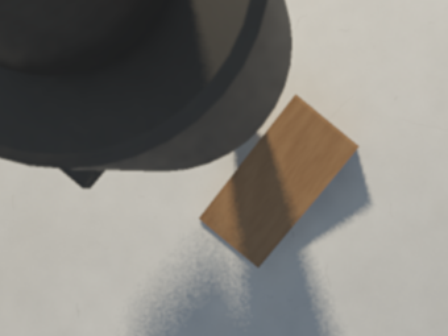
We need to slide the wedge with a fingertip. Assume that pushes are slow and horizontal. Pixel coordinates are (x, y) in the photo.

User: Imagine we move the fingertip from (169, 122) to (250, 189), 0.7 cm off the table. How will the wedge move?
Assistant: It slides, and turns counterclockwise by about 20° (seen from above).
